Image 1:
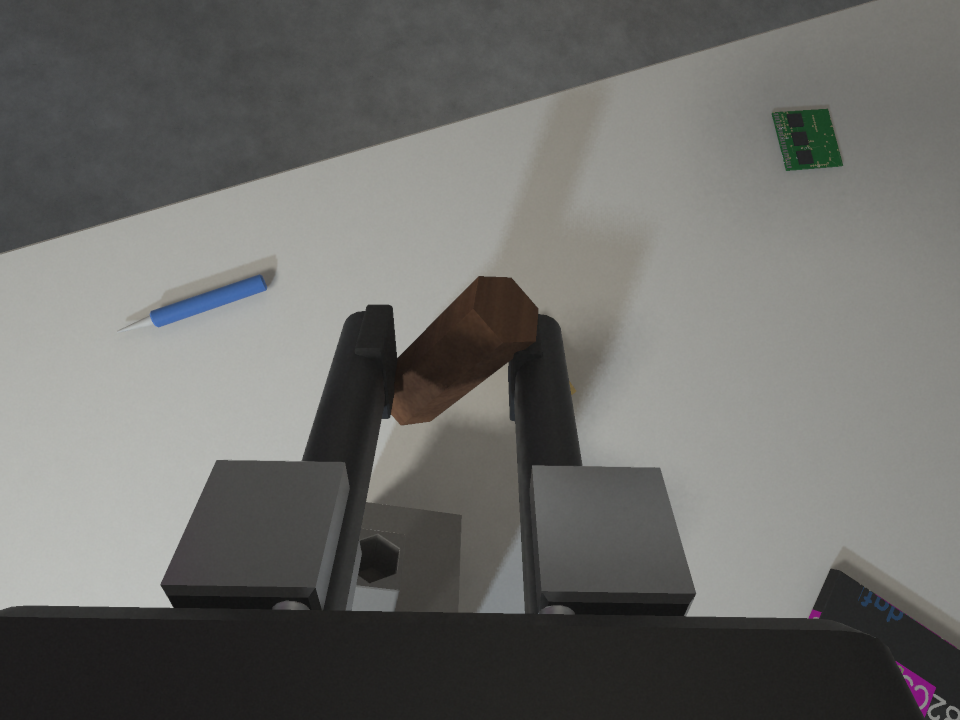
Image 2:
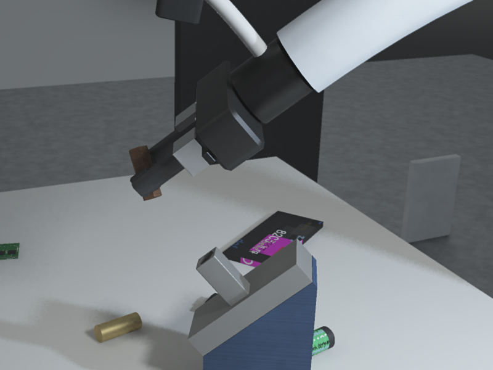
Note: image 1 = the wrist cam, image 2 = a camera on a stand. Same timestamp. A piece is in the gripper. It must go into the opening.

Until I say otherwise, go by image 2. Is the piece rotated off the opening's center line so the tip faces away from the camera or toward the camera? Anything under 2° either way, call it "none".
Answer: toward

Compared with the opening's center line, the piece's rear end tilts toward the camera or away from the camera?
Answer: away

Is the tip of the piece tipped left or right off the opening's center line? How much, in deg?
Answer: 25° left

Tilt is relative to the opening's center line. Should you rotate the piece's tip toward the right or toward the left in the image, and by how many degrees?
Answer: Toward the right, 25°

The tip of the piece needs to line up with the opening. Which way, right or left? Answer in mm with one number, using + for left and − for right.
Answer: 0.6

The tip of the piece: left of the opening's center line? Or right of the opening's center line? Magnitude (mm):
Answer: 0.6 mm right

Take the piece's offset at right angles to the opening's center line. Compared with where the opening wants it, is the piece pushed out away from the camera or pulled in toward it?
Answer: Pushed out
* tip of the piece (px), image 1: (407, 395)
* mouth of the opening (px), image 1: (373, 557)
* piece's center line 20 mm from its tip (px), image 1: (445, 363)
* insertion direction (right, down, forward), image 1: [-0.20, 0.78, 0.59]
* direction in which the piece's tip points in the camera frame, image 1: [-0.54, 0.44, 0.72]
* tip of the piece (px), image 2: (152, 198)
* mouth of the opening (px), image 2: (206, 257)
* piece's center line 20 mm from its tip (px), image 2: (146, 176)
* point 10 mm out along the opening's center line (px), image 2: (198, 249)
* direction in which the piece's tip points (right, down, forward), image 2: [0.30, 0.95, -0.05]
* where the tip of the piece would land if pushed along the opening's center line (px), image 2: (206, 256)
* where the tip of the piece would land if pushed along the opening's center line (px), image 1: (379, 557)
